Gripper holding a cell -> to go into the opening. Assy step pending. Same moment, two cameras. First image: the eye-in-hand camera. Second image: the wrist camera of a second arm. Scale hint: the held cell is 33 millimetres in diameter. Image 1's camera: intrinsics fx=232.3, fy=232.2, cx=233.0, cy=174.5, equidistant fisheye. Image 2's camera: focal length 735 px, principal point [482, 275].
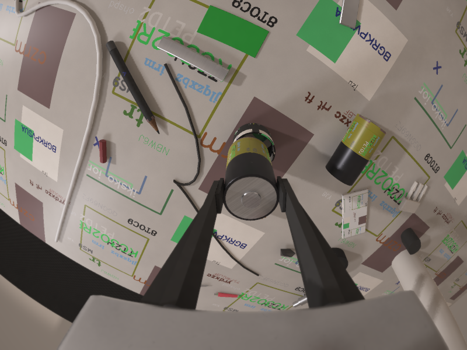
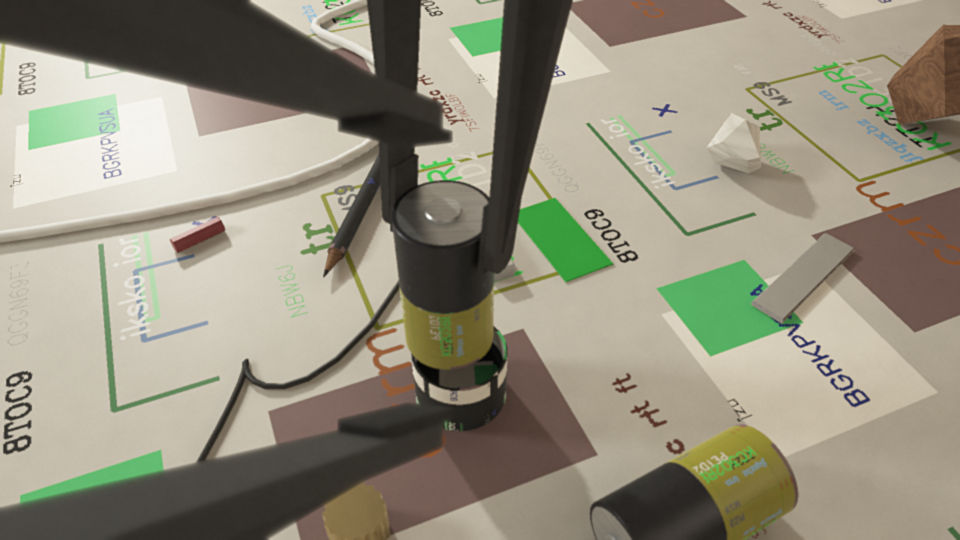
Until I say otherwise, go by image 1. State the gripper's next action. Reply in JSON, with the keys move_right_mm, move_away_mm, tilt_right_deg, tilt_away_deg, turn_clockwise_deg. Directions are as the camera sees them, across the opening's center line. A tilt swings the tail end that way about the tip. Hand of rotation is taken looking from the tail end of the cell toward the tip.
{"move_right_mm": 4.6, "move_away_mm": 0.6, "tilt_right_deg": 0, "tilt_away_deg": 0, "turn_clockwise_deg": 0}

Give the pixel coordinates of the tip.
[248, 155]

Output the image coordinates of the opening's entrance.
[253, 152]

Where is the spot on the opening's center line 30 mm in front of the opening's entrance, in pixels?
[255, 169]

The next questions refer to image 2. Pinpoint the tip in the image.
[449, 334]

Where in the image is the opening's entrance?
[459, 351]

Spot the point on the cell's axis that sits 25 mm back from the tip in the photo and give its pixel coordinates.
[447, 289]

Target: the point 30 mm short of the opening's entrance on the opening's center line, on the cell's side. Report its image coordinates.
[457, 297]

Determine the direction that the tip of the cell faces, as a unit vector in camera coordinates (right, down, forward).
[0.00, 0.69, 0.72]

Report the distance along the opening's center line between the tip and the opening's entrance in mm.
6.5 mm

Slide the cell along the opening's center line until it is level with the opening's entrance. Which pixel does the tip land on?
[450, 345]

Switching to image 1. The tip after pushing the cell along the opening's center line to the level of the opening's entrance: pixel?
[248, 152]

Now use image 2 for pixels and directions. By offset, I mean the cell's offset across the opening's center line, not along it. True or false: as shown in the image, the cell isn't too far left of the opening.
False

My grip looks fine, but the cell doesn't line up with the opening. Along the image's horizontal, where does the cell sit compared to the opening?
To the left of it.
